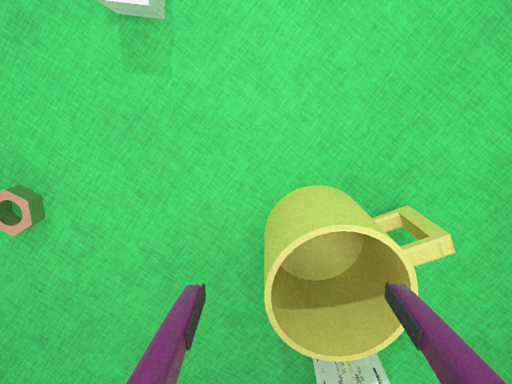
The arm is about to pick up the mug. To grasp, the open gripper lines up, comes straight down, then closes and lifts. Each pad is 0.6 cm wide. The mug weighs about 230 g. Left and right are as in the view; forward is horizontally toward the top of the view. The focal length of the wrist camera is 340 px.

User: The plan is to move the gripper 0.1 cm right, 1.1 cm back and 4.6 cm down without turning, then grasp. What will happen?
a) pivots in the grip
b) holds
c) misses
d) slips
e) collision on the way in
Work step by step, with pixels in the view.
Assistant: Open fingertips: (224, 263) and (354, 262)
Their height above the table: 9.9 cm
Way in: clear.
Between the pads: nothing. They close 0.8 cm short of it.
Answer: c
